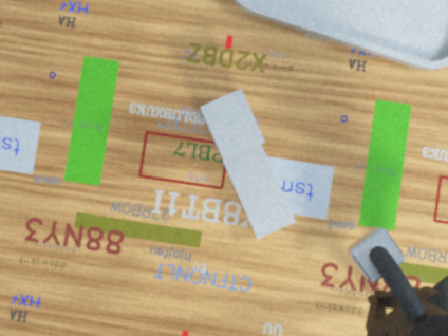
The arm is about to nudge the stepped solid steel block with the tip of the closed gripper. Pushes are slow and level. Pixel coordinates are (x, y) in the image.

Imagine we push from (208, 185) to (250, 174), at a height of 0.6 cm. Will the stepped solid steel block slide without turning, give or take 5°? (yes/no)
no

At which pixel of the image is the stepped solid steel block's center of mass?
(238, 144)
